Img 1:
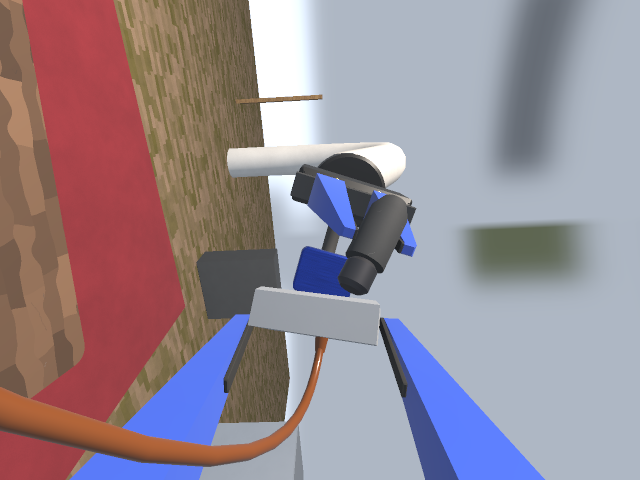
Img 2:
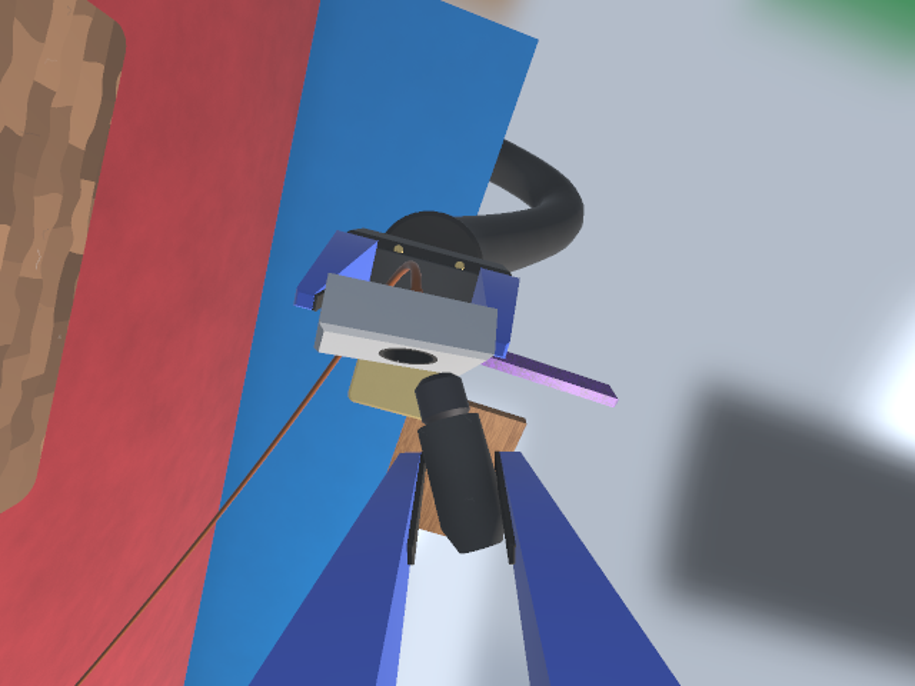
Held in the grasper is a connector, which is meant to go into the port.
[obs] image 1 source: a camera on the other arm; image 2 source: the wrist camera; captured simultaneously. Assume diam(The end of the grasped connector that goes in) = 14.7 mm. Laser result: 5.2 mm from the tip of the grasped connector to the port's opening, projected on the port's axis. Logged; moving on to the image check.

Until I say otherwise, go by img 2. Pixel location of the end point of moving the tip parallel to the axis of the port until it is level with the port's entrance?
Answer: (438, 361)

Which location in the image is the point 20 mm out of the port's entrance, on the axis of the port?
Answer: (399, 423)

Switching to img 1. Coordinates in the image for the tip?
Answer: (350, 289)

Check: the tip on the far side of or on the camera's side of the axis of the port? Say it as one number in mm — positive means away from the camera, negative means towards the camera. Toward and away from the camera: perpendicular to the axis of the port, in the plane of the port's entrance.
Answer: -1

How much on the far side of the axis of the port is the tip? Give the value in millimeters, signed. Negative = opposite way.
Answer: -1

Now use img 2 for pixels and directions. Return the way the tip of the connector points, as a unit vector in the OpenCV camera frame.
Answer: [-0.26, -0.91, 0.33]

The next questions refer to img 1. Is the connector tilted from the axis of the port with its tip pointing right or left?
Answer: Left

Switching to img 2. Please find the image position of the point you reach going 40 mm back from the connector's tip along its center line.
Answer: (472, 514)

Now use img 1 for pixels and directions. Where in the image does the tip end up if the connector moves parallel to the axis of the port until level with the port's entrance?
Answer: (348, 301)

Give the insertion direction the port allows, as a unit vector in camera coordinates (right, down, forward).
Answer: [-0.15, 0.94, -0.31]

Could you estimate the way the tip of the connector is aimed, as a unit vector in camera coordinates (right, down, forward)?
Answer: [-0.47, 0.81, -0.35]

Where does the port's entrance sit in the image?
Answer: (327, 298)

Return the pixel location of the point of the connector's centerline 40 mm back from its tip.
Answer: (387, 216)

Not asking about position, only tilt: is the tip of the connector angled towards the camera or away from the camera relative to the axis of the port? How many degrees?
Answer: Towards, 6°

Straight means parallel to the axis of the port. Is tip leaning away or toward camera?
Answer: toward

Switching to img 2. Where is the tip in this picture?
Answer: (436, 378)

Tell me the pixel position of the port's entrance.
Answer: (408, 356)

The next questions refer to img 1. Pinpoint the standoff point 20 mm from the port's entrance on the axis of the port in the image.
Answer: (333, 254)
